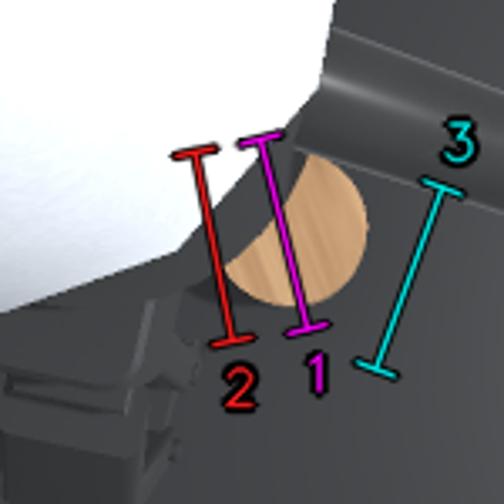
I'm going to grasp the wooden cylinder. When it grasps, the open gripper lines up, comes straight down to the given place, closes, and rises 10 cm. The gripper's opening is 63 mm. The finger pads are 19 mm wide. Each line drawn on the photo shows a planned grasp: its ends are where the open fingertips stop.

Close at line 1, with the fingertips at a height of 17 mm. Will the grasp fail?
No
